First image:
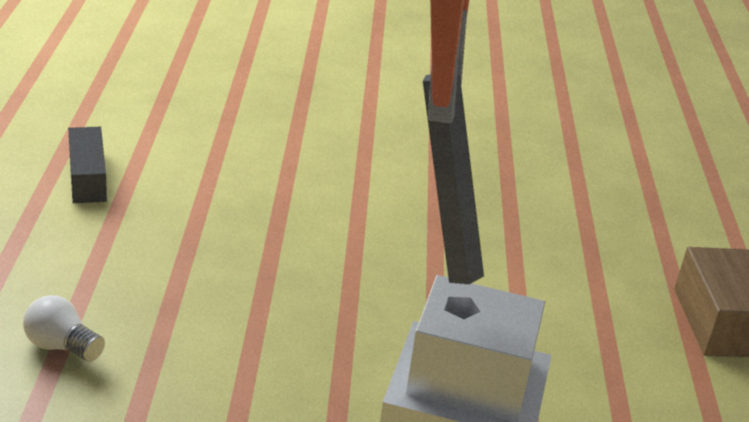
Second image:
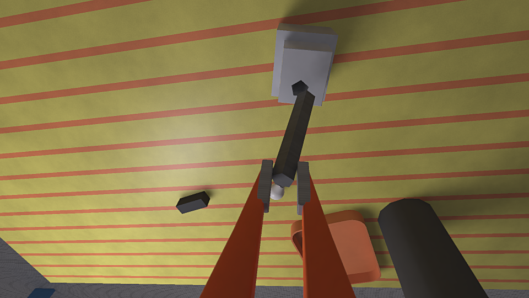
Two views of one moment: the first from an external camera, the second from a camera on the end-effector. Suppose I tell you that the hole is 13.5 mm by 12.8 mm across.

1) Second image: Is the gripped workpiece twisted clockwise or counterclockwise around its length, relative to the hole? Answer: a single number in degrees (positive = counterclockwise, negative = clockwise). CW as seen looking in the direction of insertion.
+4.2
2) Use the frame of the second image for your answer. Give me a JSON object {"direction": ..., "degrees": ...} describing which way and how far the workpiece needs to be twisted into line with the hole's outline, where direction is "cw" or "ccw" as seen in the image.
{"direction": "cw", "degrees": 4.2}
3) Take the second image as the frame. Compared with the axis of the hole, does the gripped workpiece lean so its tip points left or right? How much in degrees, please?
14.1° right
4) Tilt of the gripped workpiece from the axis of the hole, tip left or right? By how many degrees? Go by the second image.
14.1° right
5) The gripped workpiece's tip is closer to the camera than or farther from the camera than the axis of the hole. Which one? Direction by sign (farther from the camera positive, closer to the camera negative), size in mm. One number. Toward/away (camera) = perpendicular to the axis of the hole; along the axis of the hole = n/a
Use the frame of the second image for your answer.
+1
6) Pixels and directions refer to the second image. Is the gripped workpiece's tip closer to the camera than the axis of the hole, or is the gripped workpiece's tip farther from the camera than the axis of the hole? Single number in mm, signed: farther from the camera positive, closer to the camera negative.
+1
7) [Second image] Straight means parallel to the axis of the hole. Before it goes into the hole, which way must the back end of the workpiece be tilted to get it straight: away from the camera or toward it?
The back end must be tilted 14.3° toward the camera.
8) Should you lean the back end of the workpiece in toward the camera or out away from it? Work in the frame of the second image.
toward
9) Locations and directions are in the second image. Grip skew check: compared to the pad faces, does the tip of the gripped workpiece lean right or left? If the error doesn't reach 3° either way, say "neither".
Right
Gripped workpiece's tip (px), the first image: (465, 277)
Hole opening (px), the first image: (461, 307)
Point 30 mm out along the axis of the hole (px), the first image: (473, 239)
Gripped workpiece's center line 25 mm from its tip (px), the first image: (457, 210)
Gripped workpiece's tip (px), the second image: (306, 97)
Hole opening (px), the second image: (299, 88)
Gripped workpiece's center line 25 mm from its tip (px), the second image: (299, 121)
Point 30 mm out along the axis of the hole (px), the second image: (300, 104)
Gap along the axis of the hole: 17 mm
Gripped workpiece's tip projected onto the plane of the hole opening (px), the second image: (305, 89)
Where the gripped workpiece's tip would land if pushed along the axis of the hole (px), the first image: (458, 313)
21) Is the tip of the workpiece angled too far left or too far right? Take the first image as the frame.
Too far right
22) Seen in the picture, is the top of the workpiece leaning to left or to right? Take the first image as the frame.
left
